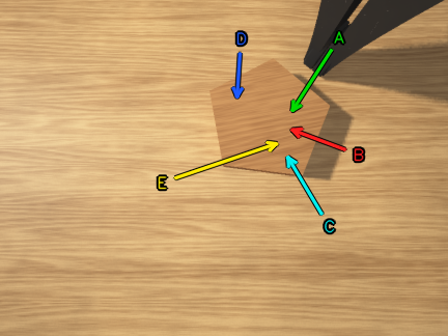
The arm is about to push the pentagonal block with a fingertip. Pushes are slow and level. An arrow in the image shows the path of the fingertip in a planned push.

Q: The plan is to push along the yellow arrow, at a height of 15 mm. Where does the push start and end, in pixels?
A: From [175, 177] to [276, 143]

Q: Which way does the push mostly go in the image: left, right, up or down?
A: right

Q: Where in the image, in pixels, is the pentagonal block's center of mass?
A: [265, 121]

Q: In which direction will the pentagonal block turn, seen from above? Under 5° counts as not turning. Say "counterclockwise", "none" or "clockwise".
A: counterclockwise
